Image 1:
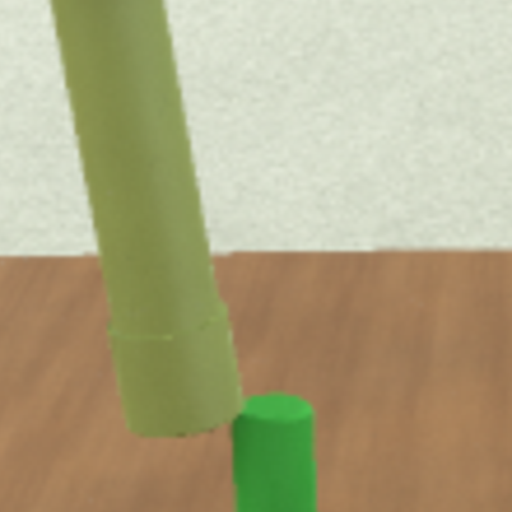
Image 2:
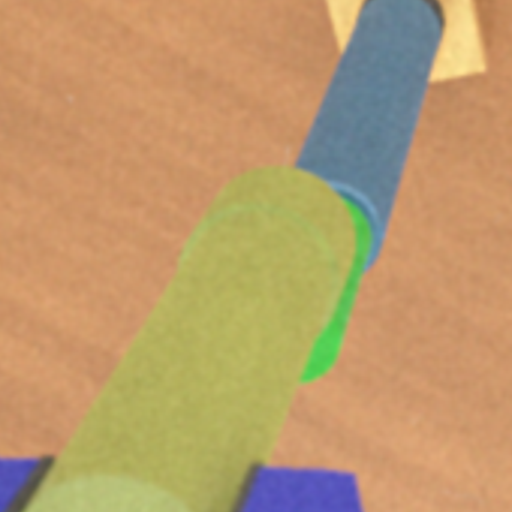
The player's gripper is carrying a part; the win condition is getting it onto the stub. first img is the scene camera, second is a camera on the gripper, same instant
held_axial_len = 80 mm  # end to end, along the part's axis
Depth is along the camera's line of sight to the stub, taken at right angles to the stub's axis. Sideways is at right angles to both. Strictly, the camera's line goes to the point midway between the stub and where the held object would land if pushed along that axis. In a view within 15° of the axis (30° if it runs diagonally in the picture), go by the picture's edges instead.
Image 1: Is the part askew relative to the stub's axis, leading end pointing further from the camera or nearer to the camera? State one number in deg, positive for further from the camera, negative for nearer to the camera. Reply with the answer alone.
2
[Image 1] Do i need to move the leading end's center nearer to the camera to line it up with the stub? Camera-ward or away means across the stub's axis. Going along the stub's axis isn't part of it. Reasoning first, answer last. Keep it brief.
Image 1: leading end at (185, 415), stub at (271, 405)
Image 2: leading end at (279, 238), stub at (288, 341)
Let g be the gap along the axis, d the offset away from image 1's camera, and s the offset to the right in image 1
s ≈ -12.3 mm
In image 1 it looks -0.8 mm out along the axis: 0.95 g + 0.33 d = -0.8
In image 2 it looks -4.8 mm across the axis (right is positive): 1.0 d - 0.07 s = -4.8
Solving: g = 1.1 mm, d = -5.7 mm
Answer: no
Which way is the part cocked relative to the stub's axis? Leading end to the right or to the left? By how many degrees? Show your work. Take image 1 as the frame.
Leading end at (185, 415)
50 mm back along its center line: (121, 77)
If it were straight, that would be at (165, 70)
The difference has a component of 43.9 px to the left
At about 7.35 px/mm, that's 43.9 / 7.35 = 6.0 mm
Its rear end leans asin(6.0 / 50) = 7° that way, so its leading end points to the right
Answer: 7° right
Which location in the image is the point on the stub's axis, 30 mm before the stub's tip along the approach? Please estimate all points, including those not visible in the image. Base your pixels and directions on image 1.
(261, 204)
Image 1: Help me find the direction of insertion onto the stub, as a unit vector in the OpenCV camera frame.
[0.03, 0.94, 0.34]
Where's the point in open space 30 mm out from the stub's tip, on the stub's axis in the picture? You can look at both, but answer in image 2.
(239, 479)
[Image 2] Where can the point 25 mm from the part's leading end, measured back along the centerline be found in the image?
(242, 313)
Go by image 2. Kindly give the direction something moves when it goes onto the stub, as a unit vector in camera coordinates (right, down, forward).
[0.05, -0.36, 0.93]
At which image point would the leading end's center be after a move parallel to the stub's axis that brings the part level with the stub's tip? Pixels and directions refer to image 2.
(281, 234)
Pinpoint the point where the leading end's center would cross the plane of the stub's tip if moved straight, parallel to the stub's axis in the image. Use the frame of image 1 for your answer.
(185, 423)
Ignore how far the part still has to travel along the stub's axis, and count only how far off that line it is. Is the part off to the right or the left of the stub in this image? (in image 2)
The left
